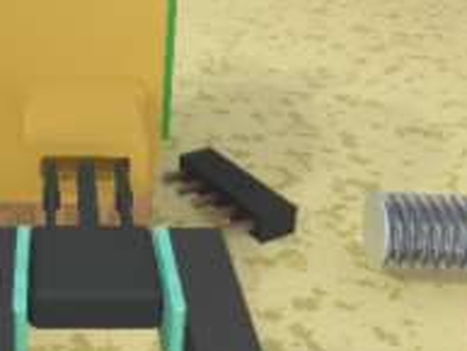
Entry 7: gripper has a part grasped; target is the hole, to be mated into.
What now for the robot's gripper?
It's lined up and straight, so slide it straight in.

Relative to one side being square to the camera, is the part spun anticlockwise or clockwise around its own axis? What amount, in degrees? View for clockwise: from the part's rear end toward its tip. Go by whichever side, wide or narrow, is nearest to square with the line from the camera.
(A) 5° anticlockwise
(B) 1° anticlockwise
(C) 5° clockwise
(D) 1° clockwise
C

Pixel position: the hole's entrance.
(85, 168)

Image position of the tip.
(85, 172)

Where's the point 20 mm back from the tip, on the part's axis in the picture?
(89, 227)

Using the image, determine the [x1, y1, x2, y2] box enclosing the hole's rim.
[39, 156, 130, 180]

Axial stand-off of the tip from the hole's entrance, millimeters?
1 mm

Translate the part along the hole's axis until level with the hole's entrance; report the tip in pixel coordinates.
(85, 168)

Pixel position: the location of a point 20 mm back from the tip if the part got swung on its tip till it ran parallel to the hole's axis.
(89, 227)
